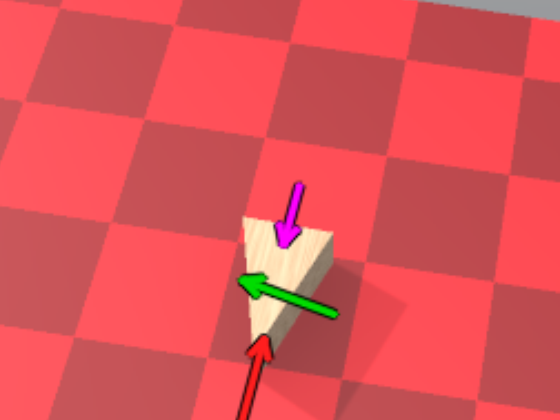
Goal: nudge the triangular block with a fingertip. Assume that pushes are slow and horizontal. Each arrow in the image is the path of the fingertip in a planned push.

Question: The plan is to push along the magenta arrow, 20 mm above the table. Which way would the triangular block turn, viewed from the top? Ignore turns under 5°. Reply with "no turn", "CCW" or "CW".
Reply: no turn

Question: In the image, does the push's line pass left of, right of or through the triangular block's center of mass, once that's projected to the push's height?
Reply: Through it

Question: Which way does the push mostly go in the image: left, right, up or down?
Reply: down

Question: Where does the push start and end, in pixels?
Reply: From [299, 185] to [283, 244]
